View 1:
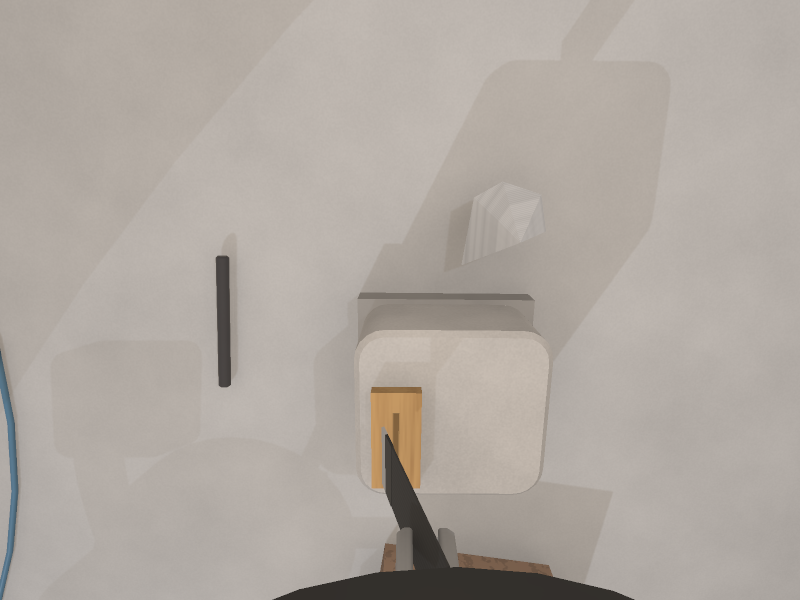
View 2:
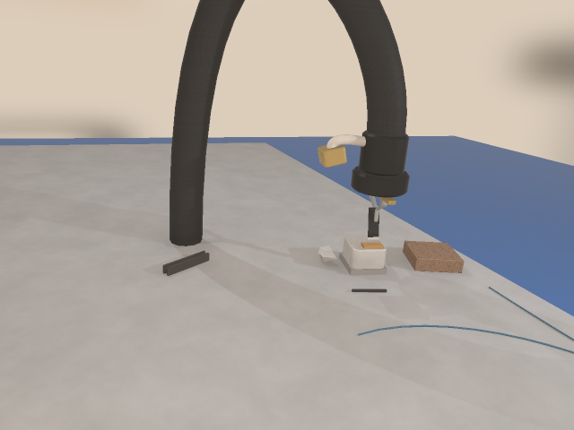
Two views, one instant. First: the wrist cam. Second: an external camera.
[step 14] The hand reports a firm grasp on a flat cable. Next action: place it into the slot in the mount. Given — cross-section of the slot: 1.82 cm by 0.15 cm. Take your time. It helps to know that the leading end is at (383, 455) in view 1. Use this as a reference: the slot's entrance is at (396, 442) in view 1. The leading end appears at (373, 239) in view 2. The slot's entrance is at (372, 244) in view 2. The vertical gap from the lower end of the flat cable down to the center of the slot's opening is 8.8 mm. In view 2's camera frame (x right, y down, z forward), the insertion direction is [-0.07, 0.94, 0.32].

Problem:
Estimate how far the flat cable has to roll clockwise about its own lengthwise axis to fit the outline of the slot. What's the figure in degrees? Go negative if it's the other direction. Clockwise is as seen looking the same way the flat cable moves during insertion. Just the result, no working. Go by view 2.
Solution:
0
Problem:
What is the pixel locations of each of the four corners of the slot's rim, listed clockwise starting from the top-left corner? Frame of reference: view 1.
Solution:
(393, 414), (398, 414), (398, 469), (393, 469)
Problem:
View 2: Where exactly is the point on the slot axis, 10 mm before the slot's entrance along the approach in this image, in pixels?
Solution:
(373, 238)
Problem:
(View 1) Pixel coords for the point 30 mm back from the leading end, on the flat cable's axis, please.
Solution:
(415, 531)
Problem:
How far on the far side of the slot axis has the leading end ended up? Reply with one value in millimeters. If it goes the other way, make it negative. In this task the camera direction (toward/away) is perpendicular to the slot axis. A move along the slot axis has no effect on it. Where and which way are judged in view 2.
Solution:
-3.6
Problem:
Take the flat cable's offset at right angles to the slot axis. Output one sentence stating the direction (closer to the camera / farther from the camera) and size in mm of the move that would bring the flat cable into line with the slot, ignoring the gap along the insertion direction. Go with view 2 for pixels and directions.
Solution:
Move it 3.6 mm farther from the camera.
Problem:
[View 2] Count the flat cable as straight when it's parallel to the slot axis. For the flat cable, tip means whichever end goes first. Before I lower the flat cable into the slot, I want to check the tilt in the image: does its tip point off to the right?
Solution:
Yes
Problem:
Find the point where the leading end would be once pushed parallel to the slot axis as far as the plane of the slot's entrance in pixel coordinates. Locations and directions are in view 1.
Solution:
(384, 438)
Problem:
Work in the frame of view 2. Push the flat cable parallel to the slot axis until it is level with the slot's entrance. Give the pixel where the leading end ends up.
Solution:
(372, 245)
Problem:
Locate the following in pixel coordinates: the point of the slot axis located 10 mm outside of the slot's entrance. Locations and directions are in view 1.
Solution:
(395, 461)
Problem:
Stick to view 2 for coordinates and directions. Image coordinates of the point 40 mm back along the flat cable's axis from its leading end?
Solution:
(373, 213)
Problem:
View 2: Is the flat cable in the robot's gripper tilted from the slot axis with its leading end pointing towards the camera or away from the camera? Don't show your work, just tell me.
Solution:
Towards
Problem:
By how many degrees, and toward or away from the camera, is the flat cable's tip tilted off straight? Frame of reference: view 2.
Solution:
15 degrees, toward the camera.
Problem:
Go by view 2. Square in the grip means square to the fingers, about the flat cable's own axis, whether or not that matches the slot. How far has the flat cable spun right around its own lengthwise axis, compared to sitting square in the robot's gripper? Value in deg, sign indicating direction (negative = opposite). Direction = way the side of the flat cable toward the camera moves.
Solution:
0
